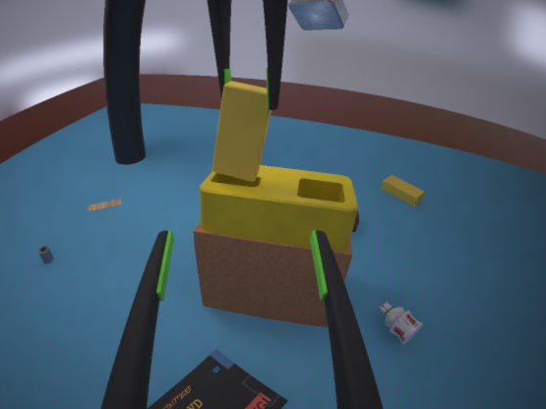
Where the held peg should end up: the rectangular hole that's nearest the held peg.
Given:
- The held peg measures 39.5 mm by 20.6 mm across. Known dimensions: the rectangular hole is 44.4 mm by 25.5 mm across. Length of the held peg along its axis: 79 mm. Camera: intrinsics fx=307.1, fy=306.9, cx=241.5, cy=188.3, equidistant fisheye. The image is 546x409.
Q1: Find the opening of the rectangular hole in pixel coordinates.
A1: (236, 178)

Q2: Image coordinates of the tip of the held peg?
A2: (235, 172)

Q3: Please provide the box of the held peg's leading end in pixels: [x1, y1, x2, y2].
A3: [212, 163, 257, 182]

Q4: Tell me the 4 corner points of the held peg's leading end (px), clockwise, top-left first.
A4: (218, 163), (257, 173), (253, 182), (212, 171)

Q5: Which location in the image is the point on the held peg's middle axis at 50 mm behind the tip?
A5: (244, 120)

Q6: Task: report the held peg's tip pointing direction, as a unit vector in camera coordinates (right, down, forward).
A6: [-0.16, 0.84, 0.51]

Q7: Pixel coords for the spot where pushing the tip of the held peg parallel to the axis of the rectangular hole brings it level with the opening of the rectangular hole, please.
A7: (235, 182)

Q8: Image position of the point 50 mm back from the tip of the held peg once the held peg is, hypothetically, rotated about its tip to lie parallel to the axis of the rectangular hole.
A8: (236, 118)

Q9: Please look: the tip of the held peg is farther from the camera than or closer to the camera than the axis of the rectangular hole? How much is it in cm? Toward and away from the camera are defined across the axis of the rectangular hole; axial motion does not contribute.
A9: Unclear from this view: somewhere between 1.00 cm closer and 0.00 cm. I'd look again from closer, or from another side.

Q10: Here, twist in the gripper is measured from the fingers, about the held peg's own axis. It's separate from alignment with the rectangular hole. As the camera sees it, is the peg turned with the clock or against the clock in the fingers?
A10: against

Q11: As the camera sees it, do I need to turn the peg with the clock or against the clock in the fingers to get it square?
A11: with

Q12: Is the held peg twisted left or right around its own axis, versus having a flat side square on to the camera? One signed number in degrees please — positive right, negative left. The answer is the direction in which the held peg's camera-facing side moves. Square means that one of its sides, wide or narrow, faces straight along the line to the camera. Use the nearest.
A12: -10

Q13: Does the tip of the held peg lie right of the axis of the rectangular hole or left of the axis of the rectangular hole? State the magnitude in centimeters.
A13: Left, 0.11 cm

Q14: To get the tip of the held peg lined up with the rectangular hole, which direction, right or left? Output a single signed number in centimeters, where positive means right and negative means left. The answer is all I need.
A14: 0.11

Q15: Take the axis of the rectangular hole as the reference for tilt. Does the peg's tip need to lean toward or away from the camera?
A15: It needs to lean toward the camera.

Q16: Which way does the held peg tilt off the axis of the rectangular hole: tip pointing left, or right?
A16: Left
